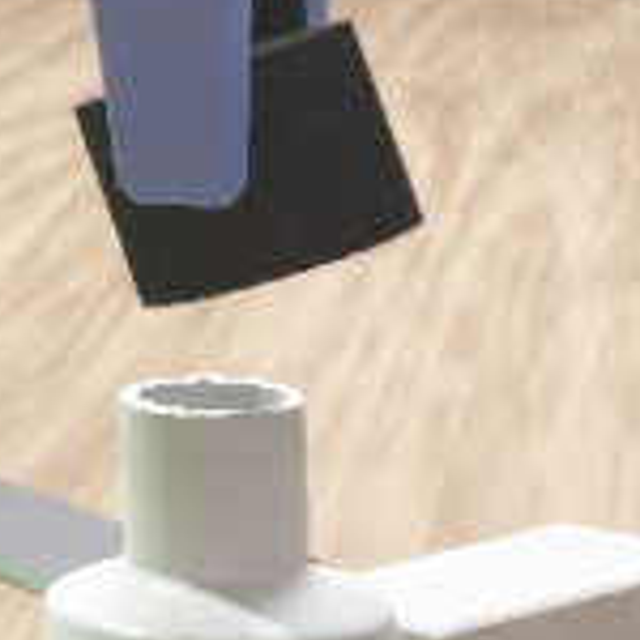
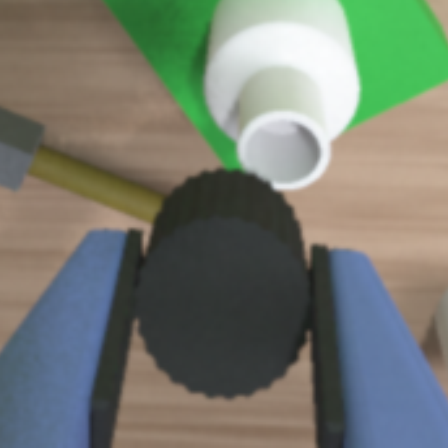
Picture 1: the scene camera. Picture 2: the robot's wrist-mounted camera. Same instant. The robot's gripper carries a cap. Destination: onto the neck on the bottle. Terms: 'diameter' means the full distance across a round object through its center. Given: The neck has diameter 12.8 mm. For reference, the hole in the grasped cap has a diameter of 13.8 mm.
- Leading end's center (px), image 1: [282, 263]
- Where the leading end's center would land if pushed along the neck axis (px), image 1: [286, 420]
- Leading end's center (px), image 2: [226, 245]
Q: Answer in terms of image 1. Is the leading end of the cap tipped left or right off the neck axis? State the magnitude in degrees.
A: 18° right
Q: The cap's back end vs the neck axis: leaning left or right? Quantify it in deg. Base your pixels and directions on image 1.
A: 18° left
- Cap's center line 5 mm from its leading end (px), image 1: [256, 192]
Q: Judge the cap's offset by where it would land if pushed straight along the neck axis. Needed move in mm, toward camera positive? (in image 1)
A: -8.1 mm
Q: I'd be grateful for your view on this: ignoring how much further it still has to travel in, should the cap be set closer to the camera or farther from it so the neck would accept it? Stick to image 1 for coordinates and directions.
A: farther
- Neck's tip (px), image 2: [283, 152]
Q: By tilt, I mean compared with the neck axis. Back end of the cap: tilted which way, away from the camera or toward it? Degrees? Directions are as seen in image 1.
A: Away from the camera, 3°
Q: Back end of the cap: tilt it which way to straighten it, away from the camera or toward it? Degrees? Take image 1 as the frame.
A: Toward the camera, 3°
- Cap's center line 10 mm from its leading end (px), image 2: [224, 287]
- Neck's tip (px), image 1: [211, 395]
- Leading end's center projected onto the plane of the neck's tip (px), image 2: [230, 186]
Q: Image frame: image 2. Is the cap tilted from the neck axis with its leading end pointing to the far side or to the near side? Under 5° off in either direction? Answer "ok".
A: Far side
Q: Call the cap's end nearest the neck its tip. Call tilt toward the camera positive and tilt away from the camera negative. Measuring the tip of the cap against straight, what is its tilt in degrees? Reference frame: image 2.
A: -18°
